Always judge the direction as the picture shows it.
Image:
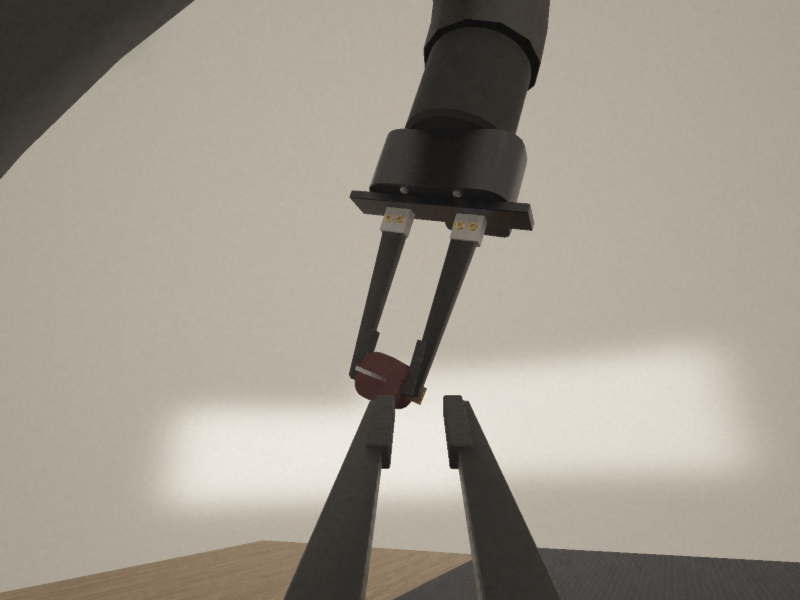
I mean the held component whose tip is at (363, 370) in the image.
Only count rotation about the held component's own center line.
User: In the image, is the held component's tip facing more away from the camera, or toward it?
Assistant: Toward

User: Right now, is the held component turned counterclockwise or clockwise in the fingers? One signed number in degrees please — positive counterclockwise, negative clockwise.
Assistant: -6
